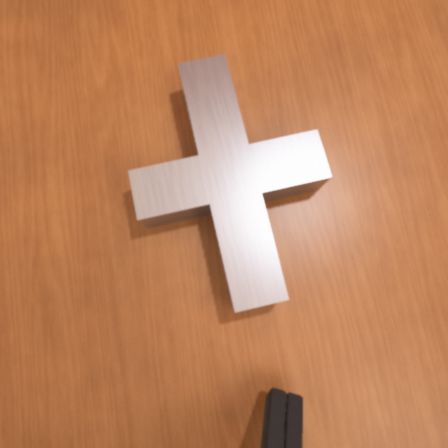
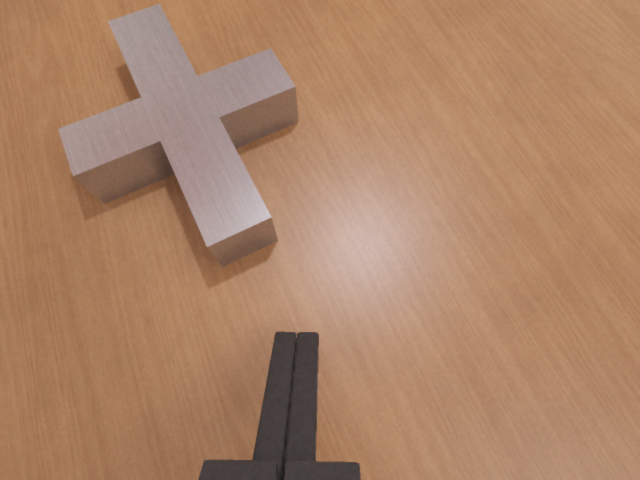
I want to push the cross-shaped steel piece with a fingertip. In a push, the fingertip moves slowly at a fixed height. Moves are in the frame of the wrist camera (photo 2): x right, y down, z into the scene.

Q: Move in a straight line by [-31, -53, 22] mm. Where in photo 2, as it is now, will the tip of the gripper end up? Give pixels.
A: [230, 209]

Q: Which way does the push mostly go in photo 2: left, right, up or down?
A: up

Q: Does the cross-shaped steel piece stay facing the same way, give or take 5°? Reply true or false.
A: true

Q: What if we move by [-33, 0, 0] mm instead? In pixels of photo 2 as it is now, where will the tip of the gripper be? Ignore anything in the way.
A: [211, 342]
